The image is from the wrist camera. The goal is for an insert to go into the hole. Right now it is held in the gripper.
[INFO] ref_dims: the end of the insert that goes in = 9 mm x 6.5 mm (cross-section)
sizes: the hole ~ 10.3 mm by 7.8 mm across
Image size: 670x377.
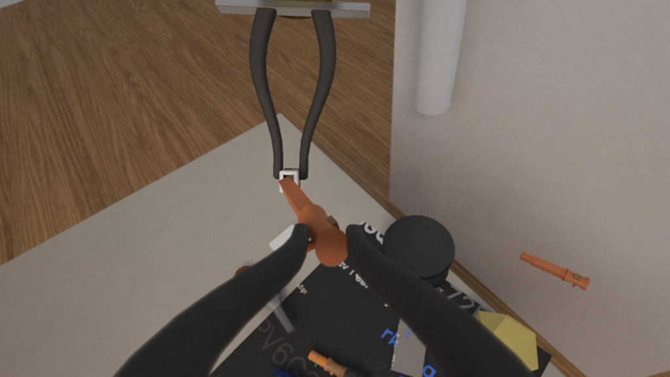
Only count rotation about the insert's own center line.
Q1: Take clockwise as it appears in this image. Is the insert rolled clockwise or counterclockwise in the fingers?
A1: counterclockwise

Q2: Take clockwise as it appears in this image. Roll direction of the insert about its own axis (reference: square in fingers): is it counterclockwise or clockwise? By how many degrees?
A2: counterclockwise, 20.0 degrees

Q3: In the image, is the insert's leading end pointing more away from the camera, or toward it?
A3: away
